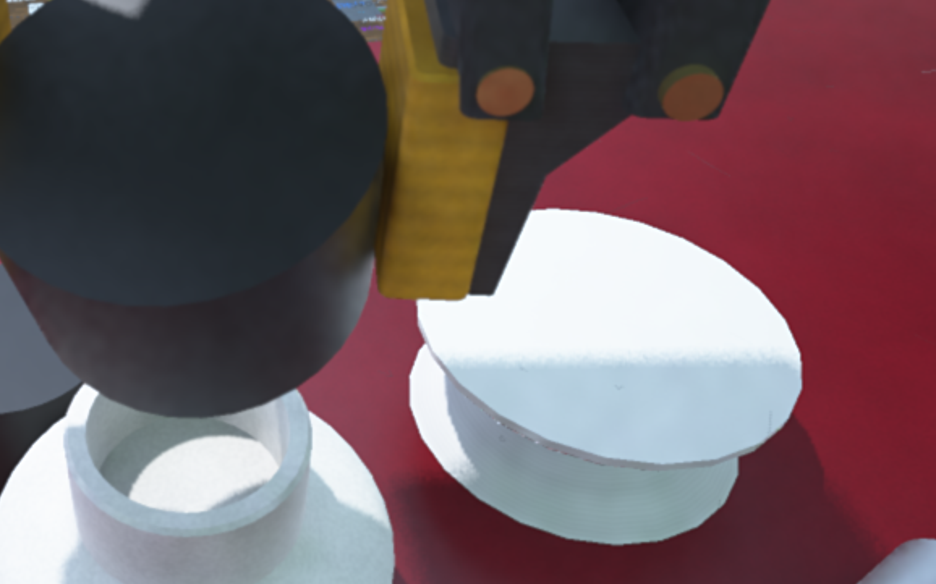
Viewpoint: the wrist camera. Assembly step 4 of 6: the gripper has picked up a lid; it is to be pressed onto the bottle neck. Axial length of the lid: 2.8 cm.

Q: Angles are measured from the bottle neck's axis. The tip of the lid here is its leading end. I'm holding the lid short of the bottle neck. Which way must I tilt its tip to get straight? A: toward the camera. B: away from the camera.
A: A
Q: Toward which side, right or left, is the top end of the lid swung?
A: left
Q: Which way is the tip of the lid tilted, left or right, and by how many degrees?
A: Right, 6 degrees
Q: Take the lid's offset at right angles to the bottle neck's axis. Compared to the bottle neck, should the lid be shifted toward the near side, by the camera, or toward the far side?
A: Toward the far side, 1 mm.
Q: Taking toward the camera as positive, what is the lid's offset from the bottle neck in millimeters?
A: 1 mm
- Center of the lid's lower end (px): (198, 256)
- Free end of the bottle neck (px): (187, 425)
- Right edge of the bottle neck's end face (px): (307, 423)
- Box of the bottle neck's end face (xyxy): [68, 340, 307, 528]
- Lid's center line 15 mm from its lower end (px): (183, 188)
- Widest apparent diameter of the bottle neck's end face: 240 px
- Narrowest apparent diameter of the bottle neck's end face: 187 px
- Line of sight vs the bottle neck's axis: 40°
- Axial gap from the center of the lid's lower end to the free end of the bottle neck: 33 mm
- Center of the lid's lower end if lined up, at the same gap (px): (183, 251)
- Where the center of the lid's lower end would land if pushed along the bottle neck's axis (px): (200, 429)
